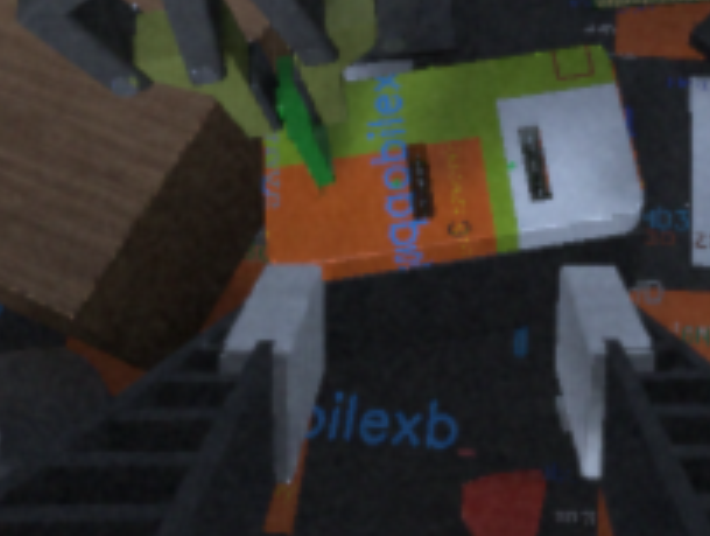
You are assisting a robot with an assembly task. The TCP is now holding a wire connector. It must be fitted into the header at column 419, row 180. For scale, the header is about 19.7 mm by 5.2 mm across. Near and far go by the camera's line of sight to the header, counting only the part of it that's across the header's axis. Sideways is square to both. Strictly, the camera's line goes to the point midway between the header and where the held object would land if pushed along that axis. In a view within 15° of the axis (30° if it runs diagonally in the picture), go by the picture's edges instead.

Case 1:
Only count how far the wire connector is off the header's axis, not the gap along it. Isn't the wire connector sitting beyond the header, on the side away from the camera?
Yes

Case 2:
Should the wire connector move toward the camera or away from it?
toward

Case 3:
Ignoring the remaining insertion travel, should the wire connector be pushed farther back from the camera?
No.

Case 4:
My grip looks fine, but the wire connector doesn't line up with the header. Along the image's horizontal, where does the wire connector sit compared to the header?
To the left of it.

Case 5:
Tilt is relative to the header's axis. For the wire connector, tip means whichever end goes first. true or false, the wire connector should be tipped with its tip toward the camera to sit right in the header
false

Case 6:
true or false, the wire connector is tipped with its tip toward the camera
true

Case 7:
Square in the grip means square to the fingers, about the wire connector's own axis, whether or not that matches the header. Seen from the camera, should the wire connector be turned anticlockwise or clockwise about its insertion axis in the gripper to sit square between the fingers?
Clockwise

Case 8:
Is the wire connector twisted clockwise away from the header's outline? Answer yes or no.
No

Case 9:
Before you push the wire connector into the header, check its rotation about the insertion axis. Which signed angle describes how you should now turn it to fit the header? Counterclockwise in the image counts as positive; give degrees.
-5°

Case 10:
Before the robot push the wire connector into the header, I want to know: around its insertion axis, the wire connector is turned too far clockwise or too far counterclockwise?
Too far counterclockwise
